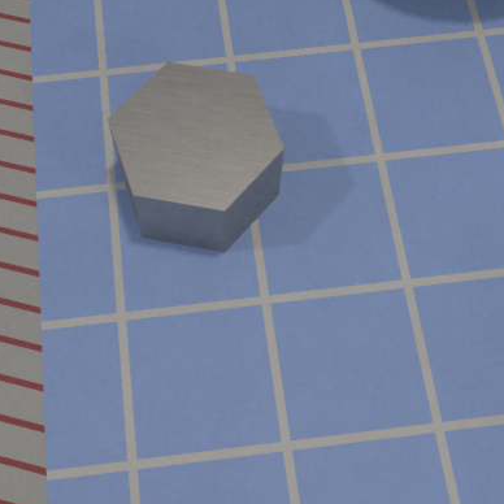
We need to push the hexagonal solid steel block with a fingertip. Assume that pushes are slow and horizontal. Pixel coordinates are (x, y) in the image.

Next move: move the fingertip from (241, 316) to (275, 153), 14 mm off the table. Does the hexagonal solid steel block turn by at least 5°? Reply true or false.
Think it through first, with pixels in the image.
In the image, it goes mostly up.
The center of mass is at (197, 158). Projected to the push's height, it's at (197, 166).
The push's line passes right of the center of mass.
Pushing up, right of the center of mass, turns it counterclockwise.
Answer: true
